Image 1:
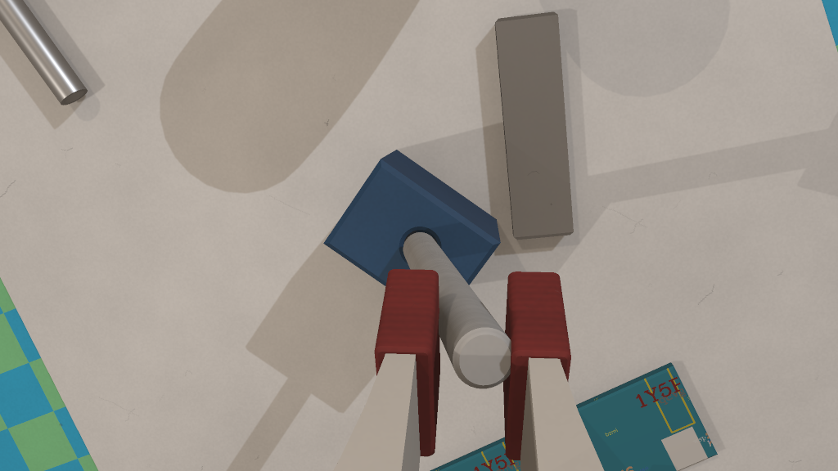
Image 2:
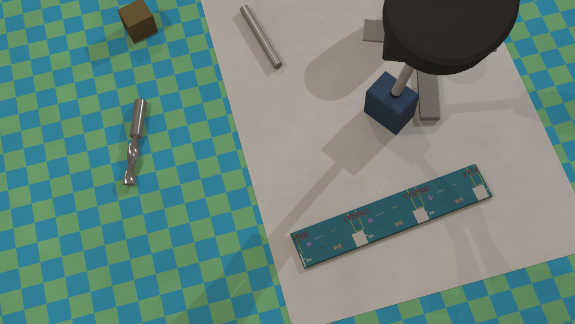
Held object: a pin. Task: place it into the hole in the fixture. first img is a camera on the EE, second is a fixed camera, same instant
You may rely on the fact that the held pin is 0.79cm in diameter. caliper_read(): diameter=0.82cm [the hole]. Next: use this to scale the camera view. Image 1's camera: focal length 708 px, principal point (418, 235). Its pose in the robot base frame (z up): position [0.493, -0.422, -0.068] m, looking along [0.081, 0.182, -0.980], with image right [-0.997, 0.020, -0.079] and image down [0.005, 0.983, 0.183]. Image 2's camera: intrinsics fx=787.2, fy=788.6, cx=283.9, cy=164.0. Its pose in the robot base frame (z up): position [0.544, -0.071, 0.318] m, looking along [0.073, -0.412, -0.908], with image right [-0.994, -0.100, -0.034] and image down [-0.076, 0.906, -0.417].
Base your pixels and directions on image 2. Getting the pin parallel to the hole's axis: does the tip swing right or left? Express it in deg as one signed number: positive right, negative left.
10
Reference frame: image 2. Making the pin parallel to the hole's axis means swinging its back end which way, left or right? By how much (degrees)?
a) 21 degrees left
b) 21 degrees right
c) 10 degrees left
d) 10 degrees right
c
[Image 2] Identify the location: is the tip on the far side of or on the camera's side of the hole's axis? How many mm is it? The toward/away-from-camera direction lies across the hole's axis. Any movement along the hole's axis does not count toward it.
0 mm
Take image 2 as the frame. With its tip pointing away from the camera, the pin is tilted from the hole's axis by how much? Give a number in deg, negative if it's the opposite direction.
-3
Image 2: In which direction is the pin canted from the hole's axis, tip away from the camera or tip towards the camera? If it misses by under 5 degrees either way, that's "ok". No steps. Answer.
ok
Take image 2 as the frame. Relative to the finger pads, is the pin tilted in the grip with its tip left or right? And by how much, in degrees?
10 degrees left
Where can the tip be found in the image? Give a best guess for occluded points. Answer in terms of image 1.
(419, 248)
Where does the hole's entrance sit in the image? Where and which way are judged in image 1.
(420, 247)
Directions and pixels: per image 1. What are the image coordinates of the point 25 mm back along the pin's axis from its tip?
(432, 270)
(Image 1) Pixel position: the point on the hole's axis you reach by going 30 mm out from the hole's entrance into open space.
(408, 278)
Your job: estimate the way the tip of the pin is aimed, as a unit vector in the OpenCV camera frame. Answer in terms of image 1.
[-0.10, -0.15, 0.98]
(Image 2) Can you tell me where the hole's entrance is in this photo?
(395, 93)
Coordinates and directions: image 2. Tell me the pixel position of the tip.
(395, 92)
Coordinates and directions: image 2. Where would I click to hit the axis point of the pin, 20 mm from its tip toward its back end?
(403, 79)
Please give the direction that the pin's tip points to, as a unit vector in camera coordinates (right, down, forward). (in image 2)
[-0.15, 0.42, 0.90]
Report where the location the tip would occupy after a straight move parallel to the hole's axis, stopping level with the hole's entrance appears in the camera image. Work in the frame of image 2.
(395, 93)
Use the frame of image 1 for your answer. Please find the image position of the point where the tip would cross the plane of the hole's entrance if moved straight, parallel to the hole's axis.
(420, 247)
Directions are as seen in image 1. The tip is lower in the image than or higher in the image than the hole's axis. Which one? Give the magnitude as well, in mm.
0 mm
